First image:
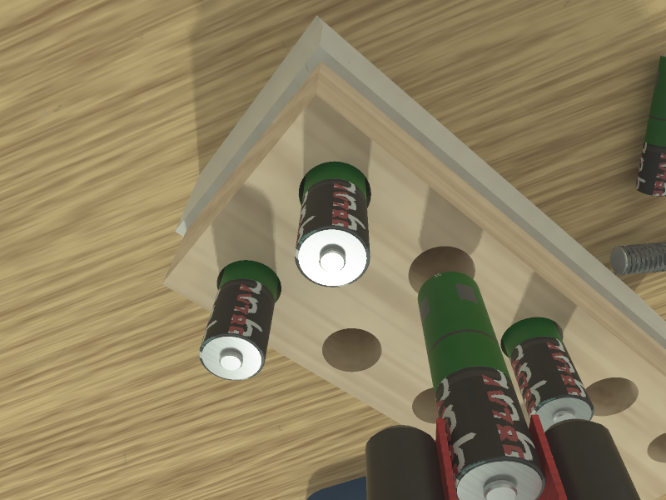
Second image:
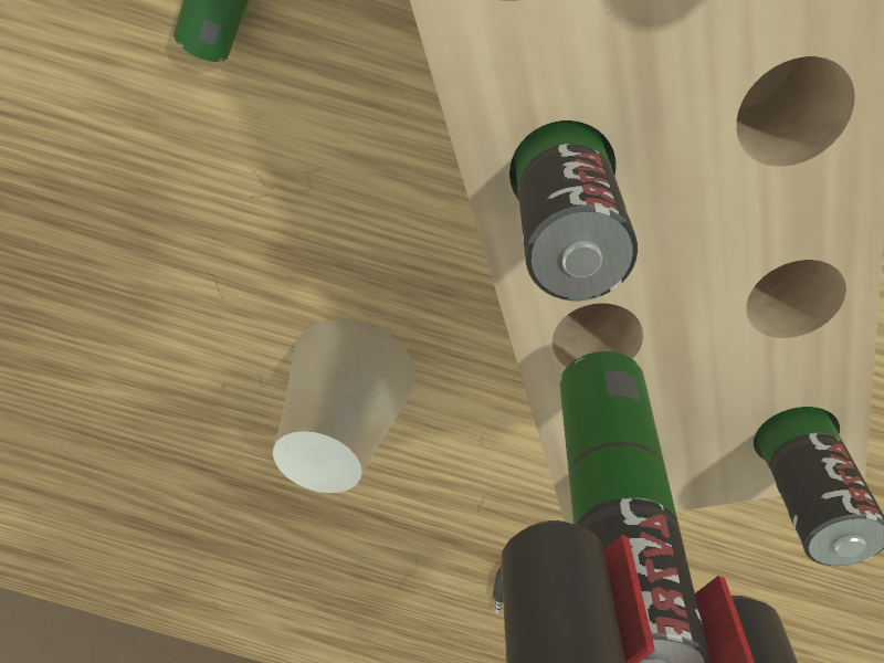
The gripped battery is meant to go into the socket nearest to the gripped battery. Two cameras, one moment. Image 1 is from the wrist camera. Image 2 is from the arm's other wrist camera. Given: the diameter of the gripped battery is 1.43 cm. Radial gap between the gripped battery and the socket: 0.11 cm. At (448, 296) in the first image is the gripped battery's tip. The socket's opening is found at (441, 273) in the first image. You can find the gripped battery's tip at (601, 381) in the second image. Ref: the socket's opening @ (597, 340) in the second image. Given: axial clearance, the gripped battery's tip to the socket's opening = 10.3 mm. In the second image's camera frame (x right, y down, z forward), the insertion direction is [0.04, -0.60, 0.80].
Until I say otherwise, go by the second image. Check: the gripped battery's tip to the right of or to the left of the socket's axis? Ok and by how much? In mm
Left, 0.8 mm
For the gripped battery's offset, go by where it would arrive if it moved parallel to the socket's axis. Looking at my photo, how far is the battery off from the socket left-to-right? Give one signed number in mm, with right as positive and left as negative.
-0.8 mm
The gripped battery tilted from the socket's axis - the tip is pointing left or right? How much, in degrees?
Right, 2 deg
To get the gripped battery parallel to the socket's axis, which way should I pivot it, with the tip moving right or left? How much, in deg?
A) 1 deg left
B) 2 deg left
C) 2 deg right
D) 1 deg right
B
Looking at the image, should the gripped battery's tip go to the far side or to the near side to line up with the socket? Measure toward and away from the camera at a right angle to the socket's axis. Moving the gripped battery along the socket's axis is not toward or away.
Near side
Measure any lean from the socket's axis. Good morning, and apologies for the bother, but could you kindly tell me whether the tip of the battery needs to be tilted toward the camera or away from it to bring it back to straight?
Away
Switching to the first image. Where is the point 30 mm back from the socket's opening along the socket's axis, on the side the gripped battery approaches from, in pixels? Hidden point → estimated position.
(462, 361)
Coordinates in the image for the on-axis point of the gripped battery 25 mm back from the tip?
(468, 373)
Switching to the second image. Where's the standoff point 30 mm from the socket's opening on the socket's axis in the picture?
(624, 462)
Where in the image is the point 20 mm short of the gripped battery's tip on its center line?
(616, 471)
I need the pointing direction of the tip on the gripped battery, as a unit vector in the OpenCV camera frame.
[0.06, -0.63, 0.77]
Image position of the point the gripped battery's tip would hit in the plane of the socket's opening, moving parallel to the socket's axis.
(593, 344)
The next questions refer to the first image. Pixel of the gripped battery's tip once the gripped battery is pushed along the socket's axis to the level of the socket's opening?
(441, 270)
